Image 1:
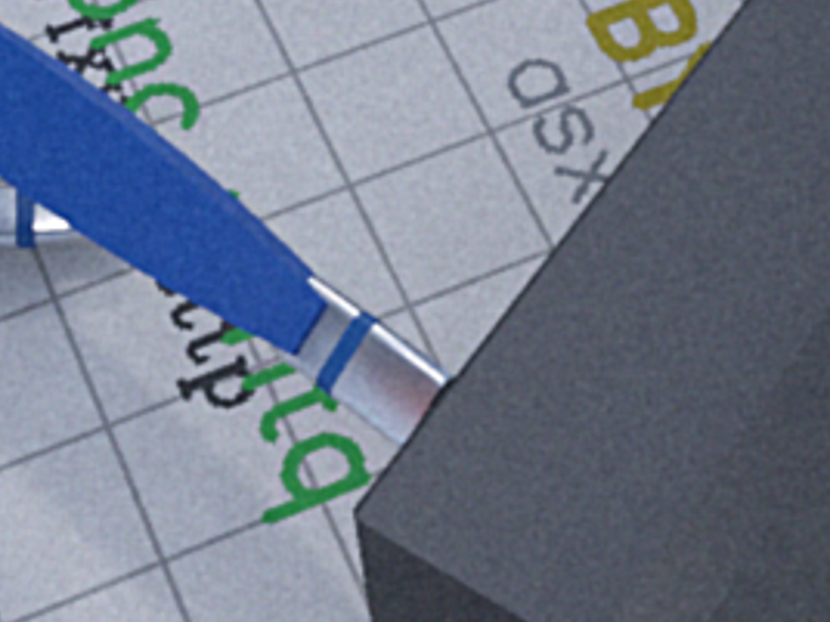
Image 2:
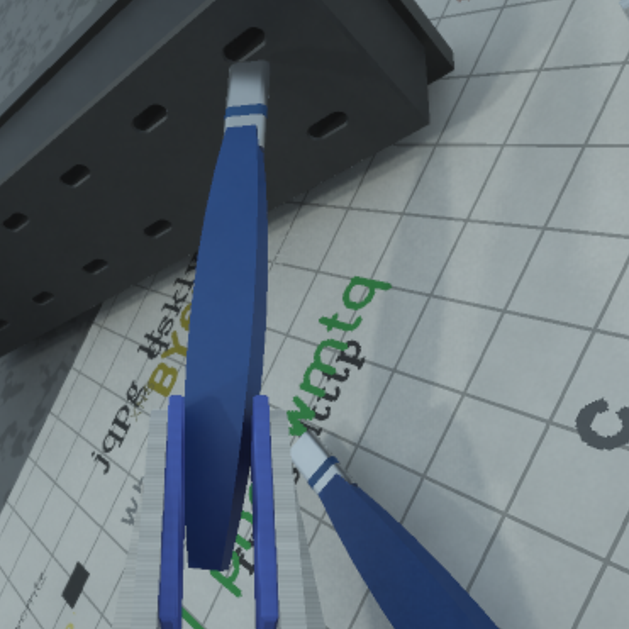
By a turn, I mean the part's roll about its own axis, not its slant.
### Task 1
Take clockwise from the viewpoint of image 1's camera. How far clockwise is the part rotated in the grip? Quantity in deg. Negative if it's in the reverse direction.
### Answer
16

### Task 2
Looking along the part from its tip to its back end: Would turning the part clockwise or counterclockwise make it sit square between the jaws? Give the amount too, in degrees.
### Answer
16 degrees counterclockwise

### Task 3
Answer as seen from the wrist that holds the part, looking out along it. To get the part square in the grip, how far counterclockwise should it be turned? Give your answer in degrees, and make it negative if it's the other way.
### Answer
-16

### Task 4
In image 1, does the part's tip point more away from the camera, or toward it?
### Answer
toward
